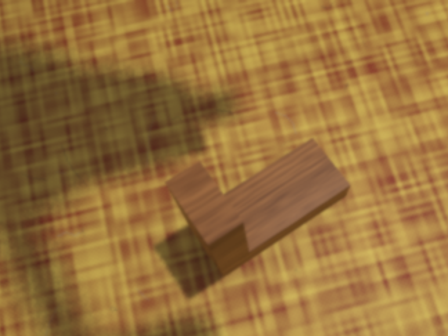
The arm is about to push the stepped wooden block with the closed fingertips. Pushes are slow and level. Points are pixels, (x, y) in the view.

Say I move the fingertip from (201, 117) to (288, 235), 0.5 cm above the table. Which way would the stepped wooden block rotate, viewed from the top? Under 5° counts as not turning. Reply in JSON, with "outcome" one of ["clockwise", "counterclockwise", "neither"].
{"outcome": "clockwise"}
